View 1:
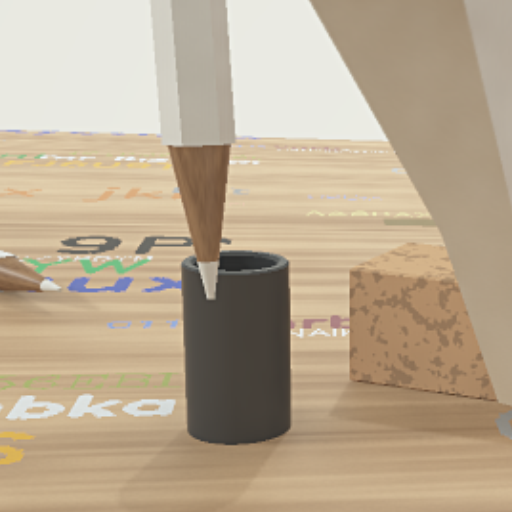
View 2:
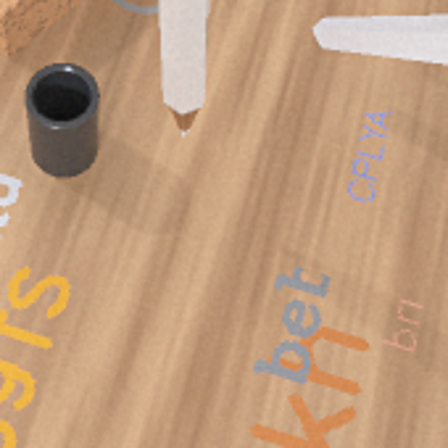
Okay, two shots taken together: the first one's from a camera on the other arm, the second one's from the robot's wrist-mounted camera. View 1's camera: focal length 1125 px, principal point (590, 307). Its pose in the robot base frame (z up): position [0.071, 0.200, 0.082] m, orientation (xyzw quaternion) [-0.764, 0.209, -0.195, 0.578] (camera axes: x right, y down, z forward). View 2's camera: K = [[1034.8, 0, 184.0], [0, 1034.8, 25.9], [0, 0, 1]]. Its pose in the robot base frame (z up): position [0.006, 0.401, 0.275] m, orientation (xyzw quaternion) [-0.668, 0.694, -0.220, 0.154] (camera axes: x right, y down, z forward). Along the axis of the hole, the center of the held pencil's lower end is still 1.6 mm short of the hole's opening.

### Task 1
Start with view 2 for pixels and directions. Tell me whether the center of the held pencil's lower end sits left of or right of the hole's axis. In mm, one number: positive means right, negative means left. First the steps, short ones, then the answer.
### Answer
Bottom at (184, 134), hole at (62, 94)
Gap along the axis ≈ 1.6 mm
Pushed straight in, it lands at (184, 137)
Its miss has a component of 124.4 px right
Scale that way ≈ 3.88 px/mm
Offset = 124.4 / 3.88 = 32.1 mm
So: +32.1

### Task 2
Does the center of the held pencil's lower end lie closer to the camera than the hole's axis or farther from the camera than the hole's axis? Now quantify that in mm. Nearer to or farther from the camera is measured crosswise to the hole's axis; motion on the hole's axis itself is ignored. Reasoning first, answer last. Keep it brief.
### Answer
View 2: bottom at (184, 134), hole at (62, 94)
View 1: bottom at (211, 298), hole at (235, 260)
Let g be the gap along the axis, d the offset away from view 2's camera, and s the offset to the right in view 2
s ≈ 32.1 mm
In view 2 it looks -11.9 mm out along the axis: 0.45 g + 0.88 d - 0.12 s = -11.9
In view 1 it looks -5.9 mm out along the axis: 0.97 g + 0.04 d - 0.22 s = -5.9
Solving: g = 1.6 mm, d = -10.0 mm
So: 10.0 mm closer

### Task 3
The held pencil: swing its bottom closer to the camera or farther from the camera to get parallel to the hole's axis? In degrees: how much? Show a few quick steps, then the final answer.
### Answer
Bottom at (184, 134)
50 mm back along its center line: (184, 41)
If it were straight, that would be at (203, 36)
The difference has a component of 5.8 px closer to the camera
At about 4.04 px/mm, that's 5.8 / 4.04 = 1.4 mm
Its top leans asin(1.4 / 50) = 2° that way, so its bottom points farther from the camera
So: 2° closer
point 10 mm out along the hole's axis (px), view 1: (234, 208)
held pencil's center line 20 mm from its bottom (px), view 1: (201, 171)
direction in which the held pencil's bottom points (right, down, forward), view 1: [0.01, 0.98, 0.20]
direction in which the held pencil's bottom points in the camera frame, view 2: [0.00, 0.49, 0.87]
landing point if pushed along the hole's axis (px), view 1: (211, 308)

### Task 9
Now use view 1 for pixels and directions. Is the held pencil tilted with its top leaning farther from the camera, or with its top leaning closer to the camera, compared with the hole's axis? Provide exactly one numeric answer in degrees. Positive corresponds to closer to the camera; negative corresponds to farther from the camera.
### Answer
-4

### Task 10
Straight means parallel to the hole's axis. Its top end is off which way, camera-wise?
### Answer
Away from the camera.
